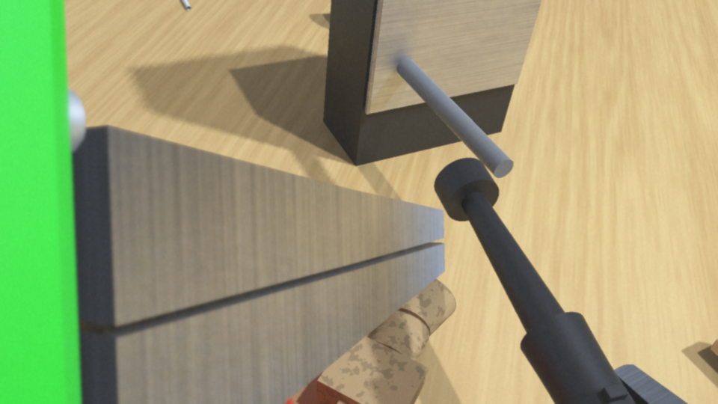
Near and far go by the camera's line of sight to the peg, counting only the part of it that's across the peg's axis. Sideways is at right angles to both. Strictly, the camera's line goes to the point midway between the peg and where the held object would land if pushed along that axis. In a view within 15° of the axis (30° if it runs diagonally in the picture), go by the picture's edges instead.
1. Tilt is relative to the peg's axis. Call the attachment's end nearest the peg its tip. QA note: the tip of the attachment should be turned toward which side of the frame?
Left

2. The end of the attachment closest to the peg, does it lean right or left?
It leans right.

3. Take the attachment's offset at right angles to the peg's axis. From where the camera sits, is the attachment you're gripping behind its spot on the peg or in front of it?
In front

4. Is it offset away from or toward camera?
Toward

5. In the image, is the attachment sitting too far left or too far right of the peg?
Left

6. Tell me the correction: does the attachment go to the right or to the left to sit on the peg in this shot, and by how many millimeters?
To the right, 11.2 millimeters

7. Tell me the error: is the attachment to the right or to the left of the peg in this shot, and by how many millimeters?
To the left, 11.2 millimeters
